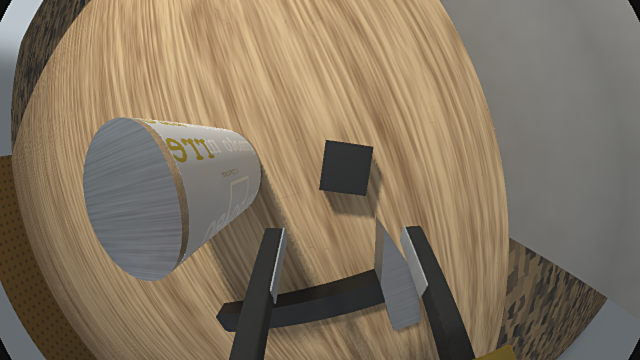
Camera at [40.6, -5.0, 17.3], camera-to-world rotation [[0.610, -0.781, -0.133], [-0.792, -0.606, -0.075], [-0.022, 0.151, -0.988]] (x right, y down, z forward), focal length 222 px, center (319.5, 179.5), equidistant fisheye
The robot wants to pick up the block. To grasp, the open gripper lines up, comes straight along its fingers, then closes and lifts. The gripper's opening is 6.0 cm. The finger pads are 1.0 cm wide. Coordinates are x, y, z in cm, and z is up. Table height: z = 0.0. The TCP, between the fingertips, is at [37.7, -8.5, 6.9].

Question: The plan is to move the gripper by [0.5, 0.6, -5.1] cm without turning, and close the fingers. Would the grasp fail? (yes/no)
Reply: yes

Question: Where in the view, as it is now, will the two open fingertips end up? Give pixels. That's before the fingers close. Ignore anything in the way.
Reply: [295, 198] and [377, 197]

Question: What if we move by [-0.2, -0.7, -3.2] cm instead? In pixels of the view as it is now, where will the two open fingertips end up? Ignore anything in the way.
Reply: [301, 224] and [391, 223]

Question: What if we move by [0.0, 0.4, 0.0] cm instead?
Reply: [278, 229] and [395, 228]

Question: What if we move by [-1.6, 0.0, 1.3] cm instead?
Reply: [263, 267] and [388, 267]

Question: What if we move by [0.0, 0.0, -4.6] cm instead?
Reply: [296, 209] and [380, 209]

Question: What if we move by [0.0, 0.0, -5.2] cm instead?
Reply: [297, 207] and [378, 206]

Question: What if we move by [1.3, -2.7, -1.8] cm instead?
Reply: [340, 232] and [433, 228]

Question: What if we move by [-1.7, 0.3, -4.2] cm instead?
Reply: [278, 226] and [363, 226]
